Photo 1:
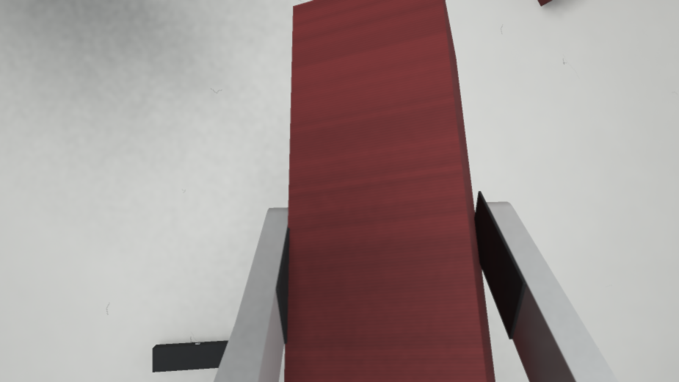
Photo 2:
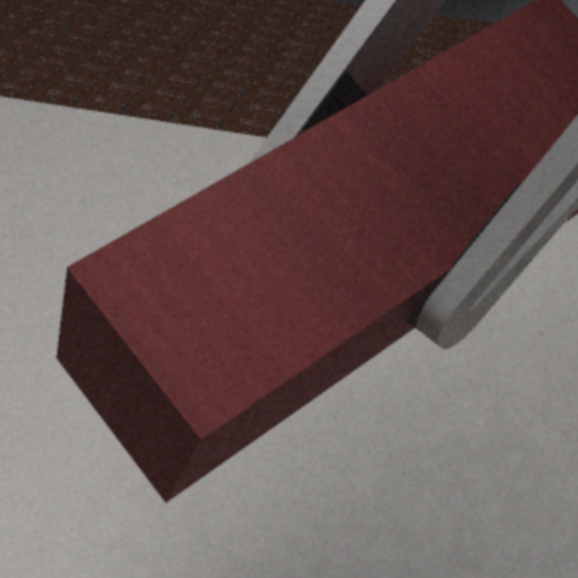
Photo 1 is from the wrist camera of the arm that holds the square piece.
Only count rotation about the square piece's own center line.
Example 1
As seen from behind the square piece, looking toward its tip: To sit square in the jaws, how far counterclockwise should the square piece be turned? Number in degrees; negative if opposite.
-18
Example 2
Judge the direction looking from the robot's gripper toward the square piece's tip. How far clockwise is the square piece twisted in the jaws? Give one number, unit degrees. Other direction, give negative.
-18
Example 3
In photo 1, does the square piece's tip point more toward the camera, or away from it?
away
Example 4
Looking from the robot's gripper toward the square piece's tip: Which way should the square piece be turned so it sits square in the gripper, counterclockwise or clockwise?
clockwise
